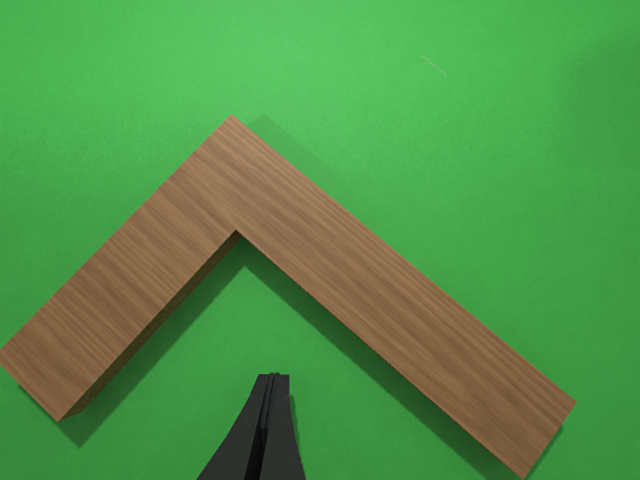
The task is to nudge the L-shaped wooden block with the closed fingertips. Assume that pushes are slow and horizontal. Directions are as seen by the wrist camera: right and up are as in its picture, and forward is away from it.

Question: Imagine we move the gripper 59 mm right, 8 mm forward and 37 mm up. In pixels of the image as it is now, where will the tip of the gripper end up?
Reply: [473, 257]

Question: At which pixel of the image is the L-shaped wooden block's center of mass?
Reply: [281, 287]

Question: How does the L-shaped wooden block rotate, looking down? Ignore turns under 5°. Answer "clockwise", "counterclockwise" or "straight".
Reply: counterclockwise
